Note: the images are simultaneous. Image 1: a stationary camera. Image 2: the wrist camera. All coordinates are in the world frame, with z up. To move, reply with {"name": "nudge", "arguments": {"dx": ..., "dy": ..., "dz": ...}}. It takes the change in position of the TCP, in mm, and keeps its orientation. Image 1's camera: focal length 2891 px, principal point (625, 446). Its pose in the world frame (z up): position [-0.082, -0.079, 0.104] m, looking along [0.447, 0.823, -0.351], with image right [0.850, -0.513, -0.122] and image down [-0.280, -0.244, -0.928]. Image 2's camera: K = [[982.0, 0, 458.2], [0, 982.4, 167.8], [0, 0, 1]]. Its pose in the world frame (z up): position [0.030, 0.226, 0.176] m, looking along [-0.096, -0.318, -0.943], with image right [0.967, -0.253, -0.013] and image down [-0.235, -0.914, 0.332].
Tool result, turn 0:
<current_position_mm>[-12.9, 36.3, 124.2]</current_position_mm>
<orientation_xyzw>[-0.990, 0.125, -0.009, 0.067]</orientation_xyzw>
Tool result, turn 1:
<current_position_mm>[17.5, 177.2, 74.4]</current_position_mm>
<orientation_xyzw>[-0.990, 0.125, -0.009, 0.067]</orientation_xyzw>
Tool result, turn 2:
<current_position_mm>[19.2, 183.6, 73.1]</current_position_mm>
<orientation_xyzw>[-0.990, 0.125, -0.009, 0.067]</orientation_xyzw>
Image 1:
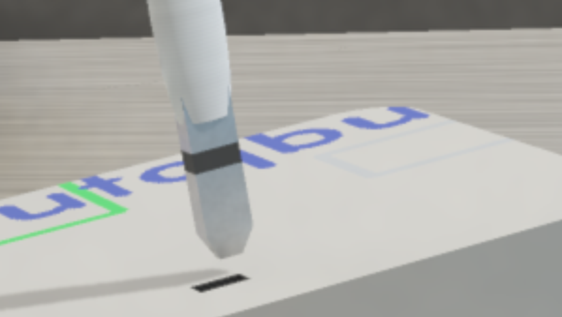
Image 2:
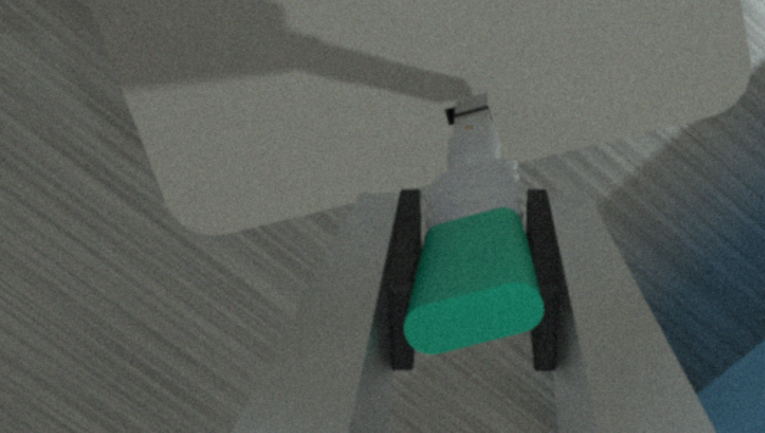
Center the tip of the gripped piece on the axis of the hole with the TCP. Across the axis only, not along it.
{"name": "nudge", "arguments": {"dx": -2.4, "dy": -2.3, "dz": 0.0}}
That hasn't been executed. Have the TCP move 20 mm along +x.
{"name": "nudge", "arguments": {"dx": 20.0, "dy": 0.0, "dz": 0.0}}
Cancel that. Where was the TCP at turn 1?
[17.5, 177.2, 74.4]
